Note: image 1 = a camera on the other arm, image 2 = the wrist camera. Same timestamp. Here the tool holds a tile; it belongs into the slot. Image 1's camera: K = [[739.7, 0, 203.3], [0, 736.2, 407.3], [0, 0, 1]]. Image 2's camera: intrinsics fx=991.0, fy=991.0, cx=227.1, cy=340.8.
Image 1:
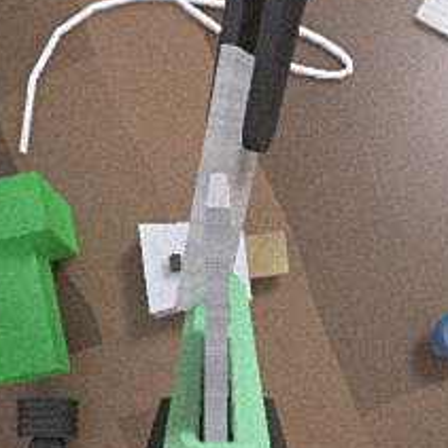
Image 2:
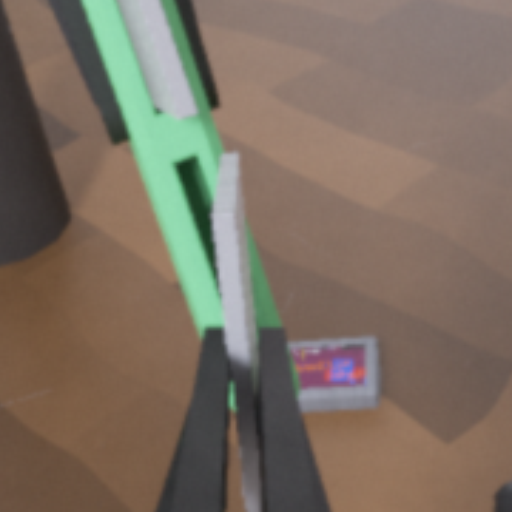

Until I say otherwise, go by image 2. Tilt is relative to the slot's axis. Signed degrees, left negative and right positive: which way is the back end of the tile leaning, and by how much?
-10°
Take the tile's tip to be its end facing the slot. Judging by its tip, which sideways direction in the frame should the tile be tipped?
Left
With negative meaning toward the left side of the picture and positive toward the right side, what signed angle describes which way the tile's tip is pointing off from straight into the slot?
+10°
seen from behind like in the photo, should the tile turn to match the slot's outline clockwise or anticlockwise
anticlockwise
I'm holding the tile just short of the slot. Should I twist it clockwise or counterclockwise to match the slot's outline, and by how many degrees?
Counterclockwise, 12 degrees.
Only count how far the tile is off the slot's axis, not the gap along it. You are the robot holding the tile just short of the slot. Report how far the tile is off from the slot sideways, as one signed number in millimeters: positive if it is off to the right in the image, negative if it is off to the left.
+2 mm
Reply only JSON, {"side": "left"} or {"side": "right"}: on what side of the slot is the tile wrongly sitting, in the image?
{"side": "right"}
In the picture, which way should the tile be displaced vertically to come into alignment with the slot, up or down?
Down
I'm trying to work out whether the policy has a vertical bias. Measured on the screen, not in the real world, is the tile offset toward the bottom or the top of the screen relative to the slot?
Top
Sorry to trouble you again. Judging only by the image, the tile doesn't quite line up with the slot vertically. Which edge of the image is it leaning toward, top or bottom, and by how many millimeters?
Top, 1 mm
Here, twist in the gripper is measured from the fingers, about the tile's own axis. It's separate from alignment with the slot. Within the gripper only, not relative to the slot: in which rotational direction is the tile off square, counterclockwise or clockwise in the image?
Counterclockwise
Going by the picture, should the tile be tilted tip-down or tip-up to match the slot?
tip-down
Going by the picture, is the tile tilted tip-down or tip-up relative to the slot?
tip-up
